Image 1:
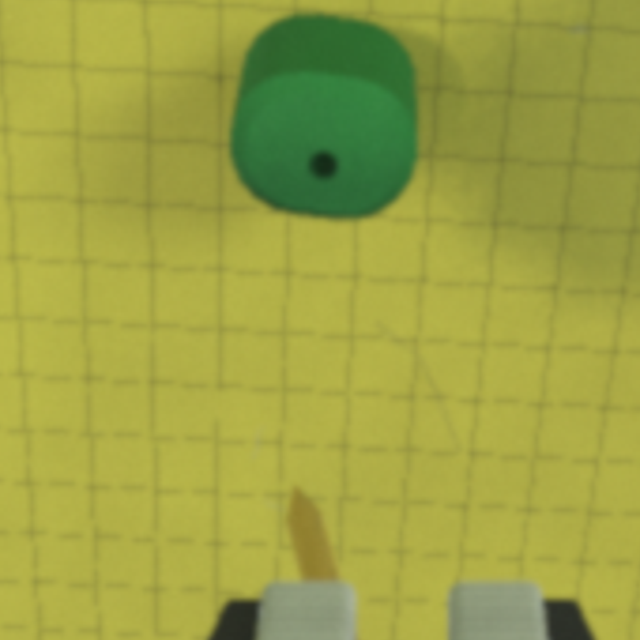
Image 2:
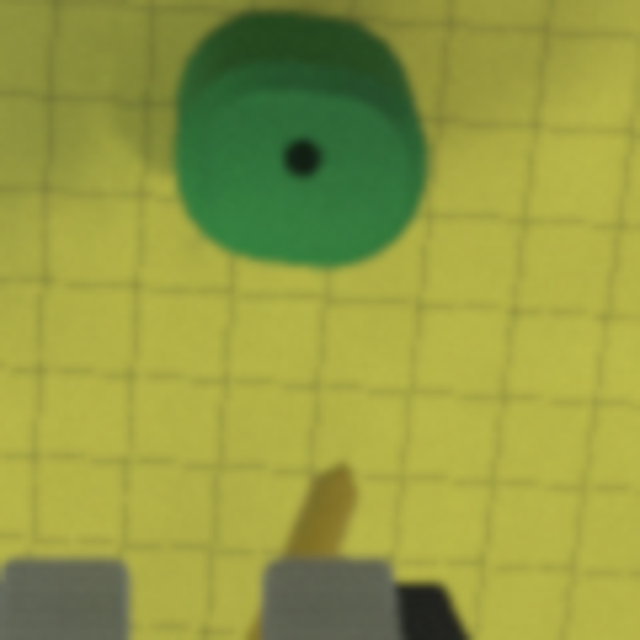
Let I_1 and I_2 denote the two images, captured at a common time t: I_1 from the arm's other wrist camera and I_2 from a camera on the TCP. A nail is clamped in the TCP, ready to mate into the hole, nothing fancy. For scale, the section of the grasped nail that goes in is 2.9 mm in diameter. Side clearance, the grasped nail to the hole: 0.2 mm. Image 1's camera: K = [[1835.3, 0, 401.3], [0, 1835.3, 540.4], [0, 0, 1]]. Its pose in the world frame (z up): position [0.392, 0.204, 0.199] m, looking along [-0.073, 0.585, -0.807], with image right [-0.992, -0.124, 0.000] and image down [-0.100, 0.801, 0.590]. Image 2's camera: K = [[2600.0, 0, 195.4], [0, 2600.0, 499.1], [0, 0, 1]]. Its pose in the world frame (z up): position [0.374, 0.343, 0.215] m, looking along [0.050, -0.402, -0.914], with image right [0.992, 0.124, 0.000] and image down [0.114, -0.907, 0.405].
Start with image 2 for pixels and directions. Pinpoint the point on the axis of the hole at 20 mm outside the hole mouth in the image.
(313, 239)
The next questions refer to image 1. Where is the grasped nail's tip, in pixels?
(295, 487)
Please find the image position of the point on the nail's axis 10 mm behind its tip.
(316, 562)
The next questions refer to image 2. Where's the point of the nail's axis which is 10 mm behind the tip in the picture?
(316, 536)
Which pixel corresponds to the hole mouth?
(302, 158)
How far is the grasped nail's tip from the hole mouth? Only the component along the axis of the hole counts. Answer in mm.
60 mm
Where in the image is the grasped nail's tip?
(344, 464)
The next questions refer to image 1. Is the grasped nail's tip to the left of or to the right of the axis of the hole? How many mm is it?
0 mm
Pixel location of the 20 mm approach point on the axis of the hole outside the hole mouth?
(316, 252)
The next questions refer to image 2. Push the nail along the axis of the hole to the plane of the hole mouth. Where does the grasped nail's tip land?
(303, 159)
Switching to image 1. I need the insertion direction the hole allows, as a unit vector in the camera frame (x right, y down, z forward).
[0.00, -0.59, 0.81]
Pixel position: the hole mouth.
(323, 165)
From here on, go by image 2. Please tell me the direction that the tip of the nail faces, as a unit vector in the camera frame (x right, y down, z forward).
[0.20, -0.39, 0.90]
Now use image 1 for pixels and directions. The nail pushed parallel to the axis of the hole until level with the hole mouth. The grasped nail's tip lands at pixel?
(322, 164)
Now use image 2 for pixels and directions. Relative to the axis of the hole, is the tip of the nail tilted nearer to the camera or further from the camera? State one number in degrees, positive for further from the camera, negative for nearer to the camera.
2
